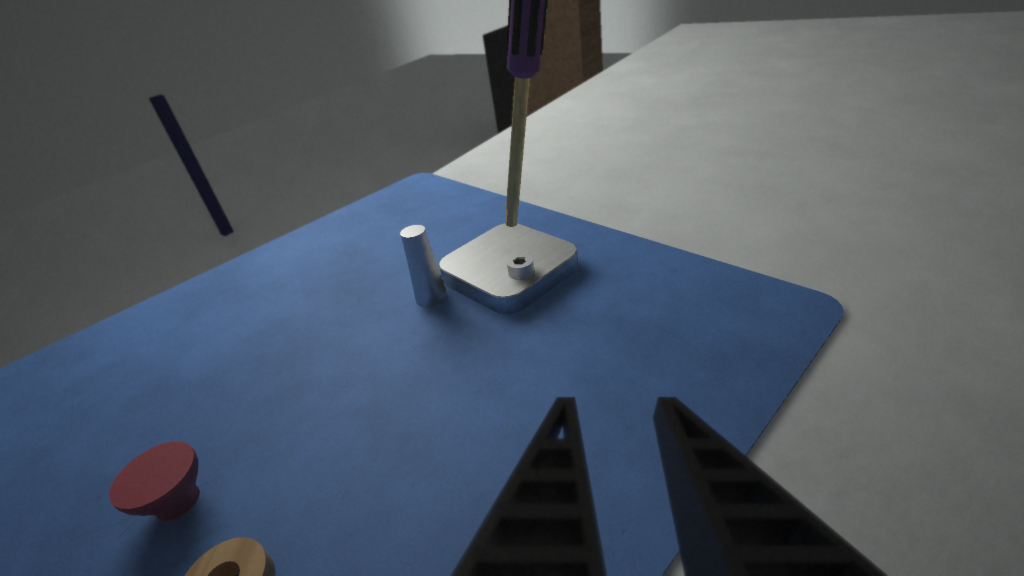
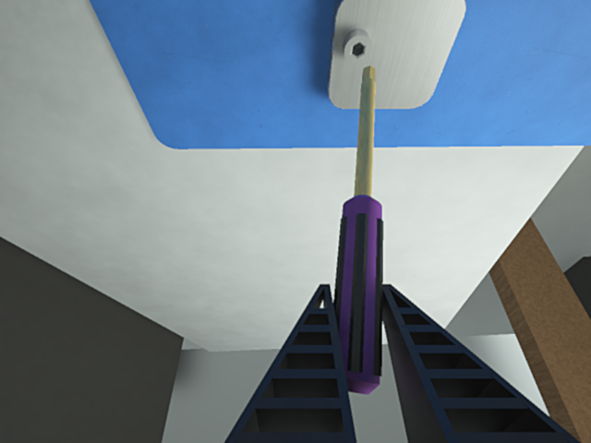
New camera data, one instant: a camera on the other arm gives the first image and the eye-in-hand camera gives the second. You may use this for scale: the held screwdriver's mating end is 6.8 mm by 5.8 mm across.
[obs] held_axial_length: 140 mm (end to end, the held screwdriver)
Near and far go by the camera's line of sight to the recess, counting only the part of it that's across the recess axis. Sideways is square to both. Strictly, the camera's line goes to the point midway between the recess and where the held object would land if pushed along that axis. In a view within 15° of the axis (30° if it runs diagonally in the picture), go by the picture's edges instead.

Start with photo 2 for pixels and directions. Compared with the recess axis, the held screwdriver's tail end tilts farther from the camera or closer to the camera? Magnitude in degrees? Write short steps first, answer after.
Tip at (368, 71)
50 mm back along its center line: (365, 148)
If it were straight, that would be at (387, 135)
The difference has a component of 7.2 px farther from the camera
At about 1.87 px/mm, that's 7.2 / 1.87 = 3.9 mm
Its tail end leans asin(3.9 / 50) = 4° that way, so its tip points closer to the camera
=> Farther, 4°
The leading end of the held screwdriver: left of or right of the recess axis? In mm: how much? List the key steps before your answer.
Tip at (368, 71), recess at (358, 50)
Gap along the axis ≈ 22.2 mm
Pushed straight in, it lands at (362, 50)
Its miss has a component of 4.7 px right
Scale that way ≈ 1.99 px/mm
Offset = 4.7 / 1.99 = 2.4 mm
=> Right, 2.4 mm
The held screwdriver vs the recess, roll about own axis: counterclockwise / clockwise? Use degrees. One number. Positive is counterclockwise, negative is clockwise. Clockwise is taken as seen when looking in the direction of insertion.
0
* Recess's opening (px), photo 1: (519, 260)
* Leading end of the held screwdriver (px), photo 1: (510, 224)
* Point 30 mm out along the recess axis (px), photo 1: (512, 212)
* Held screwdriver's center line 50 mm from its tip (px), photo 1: (518, 132)
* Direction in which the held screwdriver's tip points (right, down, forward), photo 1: [-0.07, 0.82, 0.57]
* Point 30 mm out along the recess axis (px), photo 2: (365, 79)
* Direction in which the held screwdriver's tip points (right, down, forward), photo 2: [0.14, -0.88, 0.45]
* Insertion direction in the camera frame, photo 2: [0.00, -0.81, 0.59]
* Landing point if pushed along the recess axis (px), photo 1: (516, 259)
